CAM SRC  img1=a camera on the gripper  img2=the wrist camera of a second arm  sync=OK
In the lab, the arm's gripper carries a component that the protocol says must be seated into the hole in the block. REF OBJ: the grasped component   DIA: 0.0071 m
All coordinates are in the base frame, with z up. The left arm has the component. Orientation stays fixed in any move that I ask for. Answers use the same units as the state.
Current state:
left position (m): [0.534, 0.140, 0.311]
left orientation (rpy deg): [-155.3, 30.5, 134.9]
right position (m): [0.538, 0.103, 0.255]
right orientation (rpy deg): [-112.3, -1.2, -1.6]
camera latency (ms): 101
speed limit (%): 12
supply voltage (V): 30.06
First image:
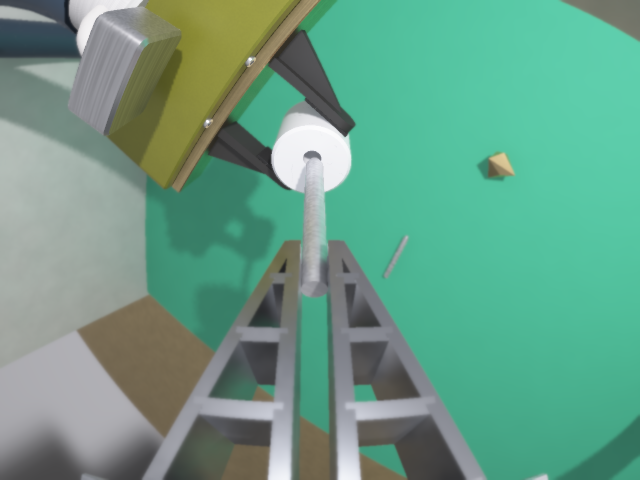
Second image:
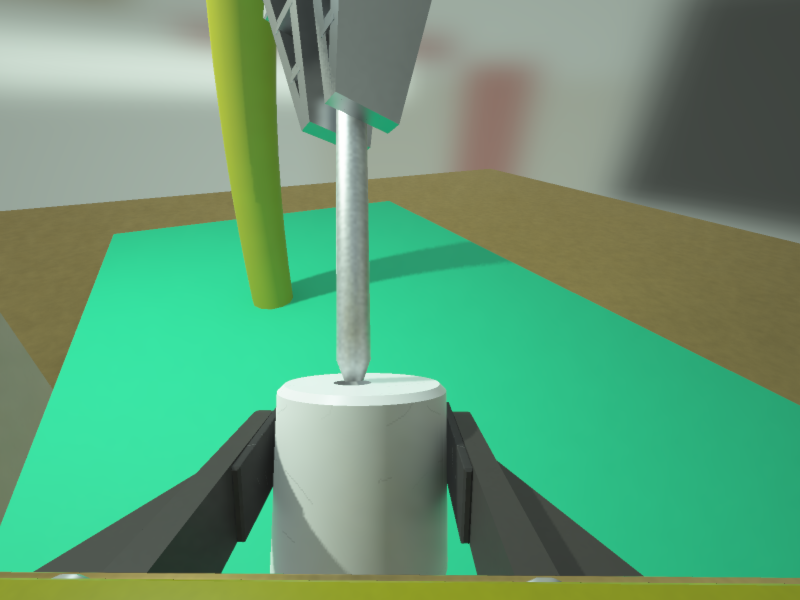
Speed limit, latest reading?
12%
